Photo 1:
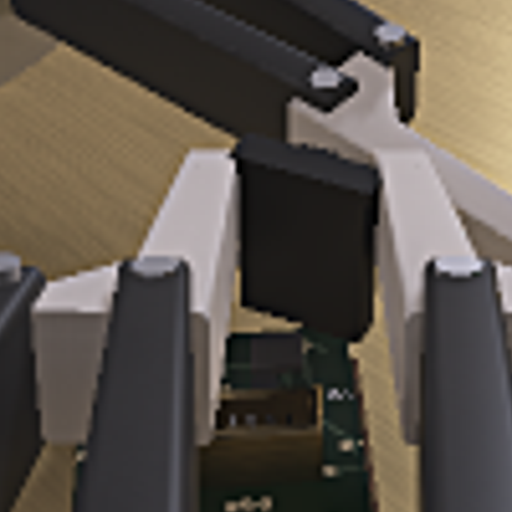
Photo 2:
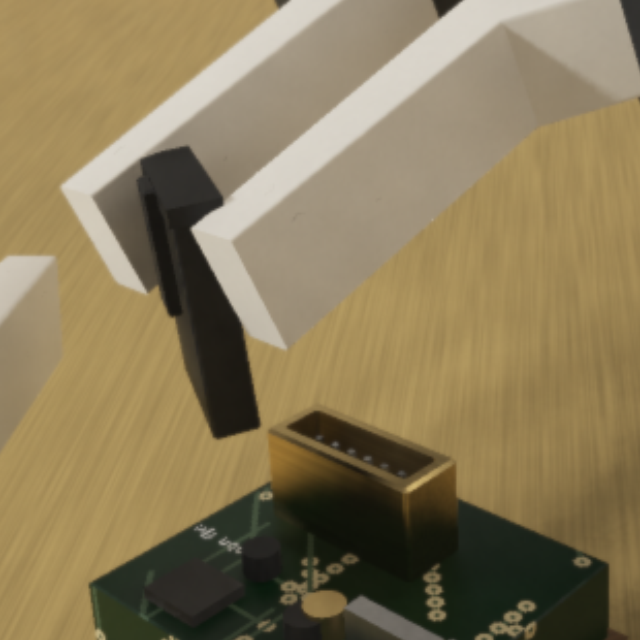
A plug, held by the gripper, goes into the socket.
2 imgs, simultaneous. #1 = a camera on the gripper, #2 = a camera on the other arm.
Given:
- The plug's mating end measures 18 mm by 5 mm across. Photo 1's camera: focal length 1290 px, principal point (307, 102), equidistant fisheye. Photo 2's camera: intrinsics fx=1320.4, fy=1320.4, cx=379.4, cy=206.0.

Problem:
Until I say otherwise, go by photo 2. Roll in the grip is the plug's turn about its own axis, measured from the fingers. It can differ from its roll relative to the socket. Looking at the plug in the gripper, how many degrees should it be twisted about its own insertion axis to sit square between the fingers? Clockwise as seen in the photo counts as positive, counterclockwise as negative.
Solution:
-26°
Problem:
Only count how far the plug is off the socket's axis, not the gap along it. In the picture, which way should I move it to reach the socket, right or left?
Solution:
right
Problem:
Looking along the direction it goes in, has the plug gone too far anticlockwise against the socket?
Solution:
No
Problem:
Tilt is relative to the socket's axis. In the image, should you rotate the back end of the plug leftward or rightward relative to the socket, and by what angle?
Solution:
Rightward, 5°
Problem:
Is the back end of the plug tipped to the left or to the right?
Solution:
left
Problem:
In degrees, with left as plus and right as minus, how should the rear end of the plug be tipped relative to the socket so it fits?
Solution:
-5°
